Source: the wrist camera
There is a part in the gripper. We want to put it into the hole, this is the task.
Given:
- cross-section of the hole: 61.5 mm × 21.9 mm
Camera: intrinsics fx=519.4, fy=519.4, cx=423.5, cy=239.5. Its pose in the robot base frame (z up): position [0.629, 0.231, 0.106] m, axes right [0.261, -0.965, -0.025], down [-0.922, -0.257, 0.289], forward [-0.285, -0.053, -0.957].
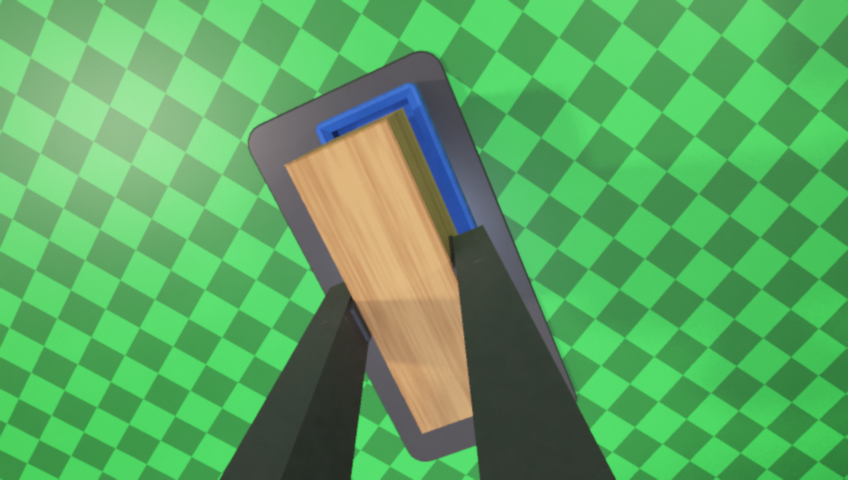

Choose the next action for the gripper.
It's lined up and straight, so push it straight in.
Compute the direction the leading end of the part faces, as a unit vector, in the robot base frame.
[0.00, 0.00, -1.00]
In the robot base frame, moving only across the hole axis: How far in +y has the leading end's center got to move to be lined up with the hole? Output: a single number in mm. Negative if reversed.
0
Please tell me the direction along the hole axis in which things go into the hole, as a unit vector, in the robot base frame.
[0.00, 0.00, -1.00]
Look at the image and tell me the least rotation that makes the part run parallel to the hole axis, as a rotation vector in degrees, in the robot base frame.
[0, 0, 0]
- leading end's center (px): [415, 230]
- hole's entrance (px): [416, 222]
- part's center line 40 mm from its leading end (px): [406, 289]
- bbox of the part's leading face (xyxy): [331, 107, 492, 338]
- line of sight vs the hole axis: 15 degrees
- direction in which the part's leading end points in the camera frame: [0.03, -0.29, 0.96]
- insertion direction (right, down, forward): [0.02, -0.29, 0.96]
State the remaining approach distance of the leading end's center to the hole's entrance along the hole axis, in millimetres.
Hard to tell from nearly end-on: about 3 to 18 mm. A look from the side would settle it.
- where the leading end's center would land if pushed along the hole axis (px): [416, 223]
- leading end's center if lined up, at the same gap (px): [415, 228]
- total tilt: 0 degrees
